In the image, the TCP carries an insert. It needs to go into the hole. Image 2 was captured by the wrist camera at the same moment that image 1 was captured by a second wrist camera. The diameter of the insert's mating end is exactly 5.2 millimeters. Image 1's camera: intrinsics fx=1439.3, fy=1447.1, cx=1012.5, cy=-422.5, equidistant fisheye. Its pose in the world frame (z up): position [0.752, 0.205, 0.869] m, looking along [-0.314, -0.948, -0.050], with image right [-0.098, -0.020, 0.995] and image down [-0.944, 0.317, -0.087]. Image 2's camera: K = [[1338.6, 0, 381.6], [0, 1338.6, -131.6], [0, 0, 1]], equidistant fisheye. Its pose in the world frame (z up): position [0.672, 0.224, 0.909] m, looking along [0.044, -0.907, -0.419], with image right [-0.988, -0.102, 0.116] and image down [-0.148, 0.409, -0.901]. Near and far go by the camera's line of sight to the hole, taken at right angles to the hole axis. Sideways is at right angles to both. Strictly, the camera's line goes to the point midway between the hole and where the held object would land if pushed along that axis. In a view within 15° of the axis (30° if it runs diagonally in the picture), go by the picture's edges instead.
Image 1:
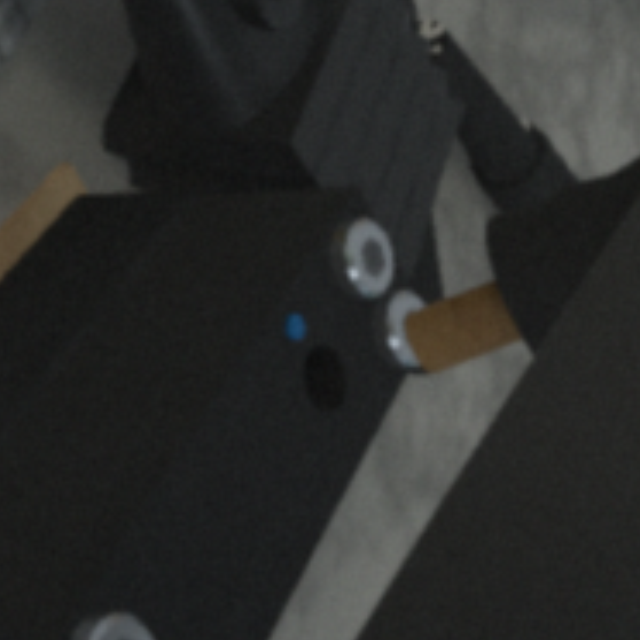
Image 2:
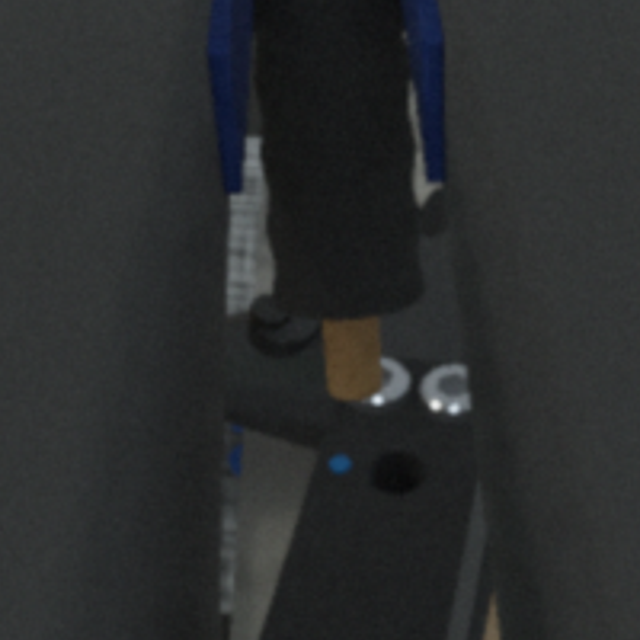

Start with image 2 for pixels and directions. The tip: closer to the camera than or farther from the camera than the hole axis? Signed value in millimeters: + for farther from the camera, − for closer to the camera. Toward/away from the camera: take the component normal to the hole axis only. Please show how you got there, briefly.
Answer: Image 2: tip at [355, 389], hole at [397, 472]
Image 1: tip at [420, 344], hole at [325, 379]
Let g be the gap along the axis, d the offset away from image 2's camera, and s the offset to the right in image 2
s ≈ -3.5 mm
In image 2 it looks 8.1 mm out along the axis: 0.65 g + 0.76 d + 0.01 s = 8.1
In image 1 it looks -2.7 mm across the axis (down is positive): -0.82 d + 0.57 s = -2.7
Solving: g = 11.5 mm, d = 0.9 mm
Final answer: 0.9
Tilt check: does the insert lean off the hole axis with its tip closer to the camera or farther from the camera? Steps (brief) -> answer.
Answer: If it were straight, the insert would be seen about 45° from end-on
It's seen about 66° from end-on
Its tail end leans 66 - 45 = 21° farther from the camera, so its tip points closer to the camera
Final answer: Closer
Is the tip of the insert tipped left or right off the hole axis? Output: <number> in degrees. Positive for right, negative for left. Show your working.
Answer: Tip at [355, 389]
30 mm back along its center line: [333, 80]
If it were straight, that would be at [338, 130]
The difference has a component of 5.0 px left
At about 11.77 px/mm, that's 5.0 / 11.77 = 0.4 mm
Its tail end leans asin(0.4 / 30) = 1° that way, so its tip points right
Final answer: 1
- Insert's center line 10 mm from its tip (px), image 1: [531, 300]
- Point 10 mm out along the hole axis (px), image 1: [424, 378]
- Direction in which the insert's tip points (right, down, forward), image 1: [-0.89, 0.39, -0.24]
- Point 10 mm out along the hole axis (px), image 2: [394, 404]
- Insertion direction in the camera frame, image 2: [0.04, 0.92, 0.39]
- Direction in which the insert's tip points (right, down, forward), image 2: [0.06, 1.00, 0.04]
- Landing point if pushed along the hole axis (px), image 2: [361, 468]
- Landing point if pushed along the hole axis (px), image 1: [305, 346]
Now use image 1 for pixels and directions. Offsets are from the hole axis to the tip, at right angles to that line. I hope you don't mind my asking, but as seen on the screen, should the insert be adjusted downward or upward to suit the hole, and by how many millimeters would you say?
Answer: Downward, 2.7 mm
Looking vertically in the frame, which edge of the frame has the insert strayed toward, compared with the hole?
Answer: The top edge
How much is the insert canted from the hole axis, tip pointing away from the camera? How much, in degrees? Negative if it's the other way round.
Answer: -12
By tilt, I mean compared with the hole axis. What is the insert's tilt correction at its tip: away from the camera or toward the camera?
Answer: The tip needs 12° away from the camera.
